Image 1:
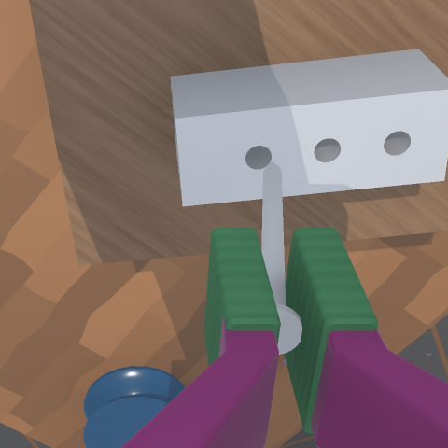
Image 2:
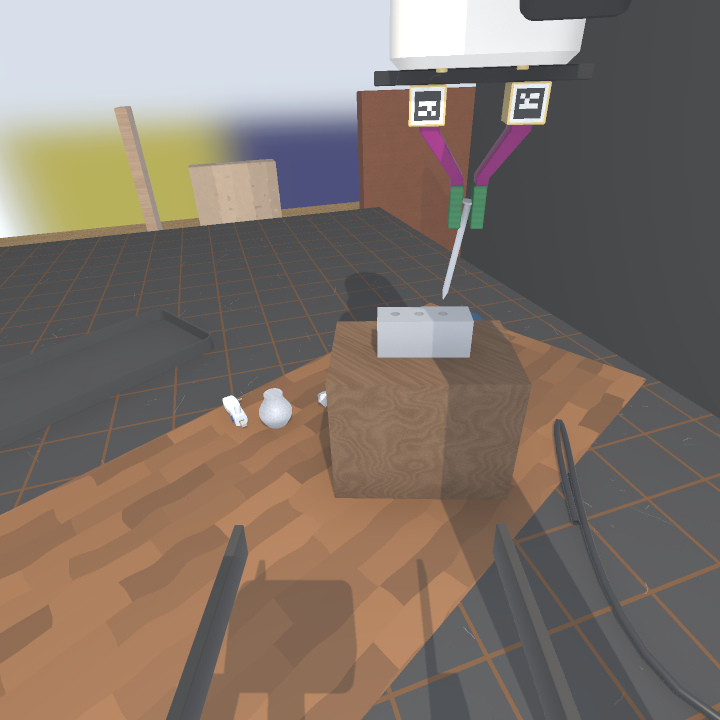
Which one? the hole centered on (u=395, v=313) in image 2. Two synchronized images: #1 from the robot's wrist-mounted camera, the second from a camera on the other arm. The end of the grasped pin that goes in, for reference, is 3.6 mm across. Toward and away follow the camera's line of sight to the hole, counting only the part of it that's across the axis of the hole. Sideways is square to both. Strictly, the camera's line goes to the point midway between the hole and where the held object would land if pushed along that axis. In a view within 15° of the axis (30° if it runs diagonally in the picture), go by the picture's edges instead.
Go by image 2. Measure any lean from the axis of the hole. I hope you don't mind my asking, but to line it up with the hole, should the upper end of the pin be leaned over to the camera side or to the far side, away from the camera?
Far side
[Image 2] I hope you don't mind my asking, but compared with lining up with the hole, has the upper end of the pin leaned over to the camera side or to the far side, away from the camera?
Camera side
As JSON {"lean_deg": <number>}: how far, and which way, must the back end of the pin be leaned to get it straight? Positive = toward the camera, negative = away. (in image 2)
{"lean_deg": -4}
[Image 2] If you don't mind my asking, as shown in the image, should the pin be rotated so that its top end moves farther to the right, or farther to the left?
Its top end should move 9° farther to the left.
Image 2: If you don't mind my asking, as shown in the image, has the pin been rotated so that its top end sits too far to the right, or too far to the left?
Its top end sits 9° too far to the right.
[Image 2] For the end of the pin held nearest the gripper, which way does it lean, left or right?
right
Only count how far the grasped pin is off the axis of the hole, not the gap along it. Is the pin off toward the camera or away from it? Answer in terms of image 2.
toward
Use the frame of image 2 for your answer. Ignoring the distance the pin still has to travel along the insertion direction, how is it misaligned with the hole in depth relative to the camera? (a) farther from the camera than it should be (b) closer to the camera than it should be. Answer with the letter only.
b
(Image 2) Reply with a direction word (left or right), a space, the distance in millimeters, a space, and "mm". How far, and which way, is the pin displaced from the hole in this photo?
right 29 mm
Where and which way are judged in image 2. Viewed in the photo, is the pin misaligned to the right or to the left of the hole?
Right
